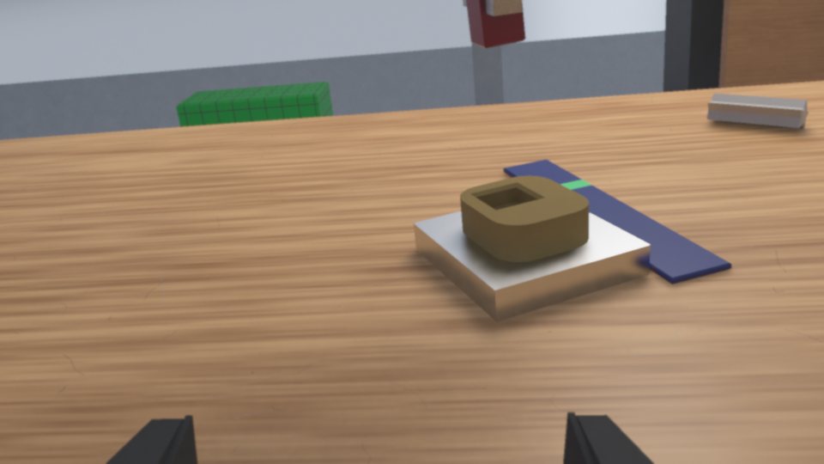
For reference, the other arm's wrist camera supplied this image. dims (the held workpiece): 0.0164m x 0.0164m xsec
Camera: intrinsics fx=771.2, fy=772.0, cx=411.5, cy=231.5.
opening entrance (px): (507, 195)
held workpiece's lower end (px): (497, 42)
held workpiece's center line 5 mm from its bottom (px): (496, 29)
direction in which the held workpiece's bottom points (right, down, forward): [0.15, 0.91, 0.38]
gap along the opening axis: 62.8 mm
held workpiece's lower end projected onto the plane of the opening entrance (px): (505, 195)
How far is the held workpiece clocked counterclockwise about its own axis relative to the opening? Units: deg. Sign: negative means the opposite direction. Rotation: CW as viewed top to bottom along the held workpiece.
-9.0
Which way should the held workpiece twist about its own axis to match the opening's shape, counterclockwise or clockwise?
counterclockwise
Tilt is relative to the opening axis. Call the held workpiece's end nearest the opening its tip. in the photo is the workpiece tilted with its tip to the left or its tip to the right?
right
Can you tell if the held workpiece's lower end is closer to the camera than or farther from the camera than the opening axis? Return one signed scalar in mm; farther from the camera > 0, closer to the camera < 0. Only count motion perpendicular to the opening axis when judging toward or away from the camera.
0.2
